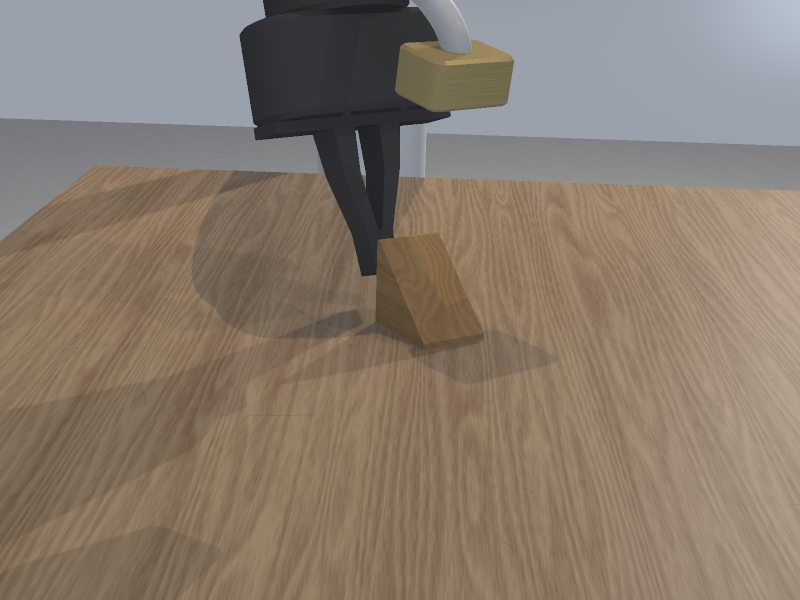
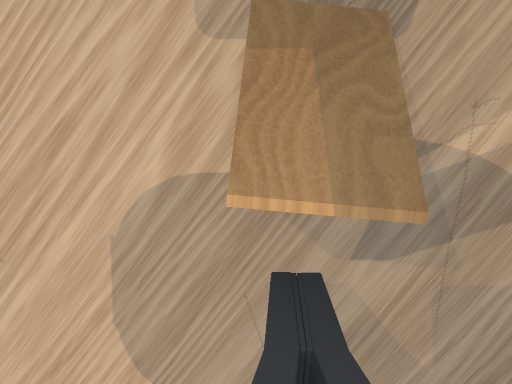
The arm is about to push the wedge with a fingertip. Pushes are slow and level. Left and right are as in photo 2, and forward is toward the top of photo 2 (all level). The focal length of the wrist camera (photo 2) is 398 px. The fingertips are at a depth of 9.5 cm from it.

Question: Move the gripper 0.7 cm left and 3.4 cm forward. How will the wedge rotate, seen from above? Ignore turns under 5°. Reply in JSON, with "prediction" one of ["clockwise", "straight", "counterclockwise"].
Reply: {"prediction": "clockwise"}
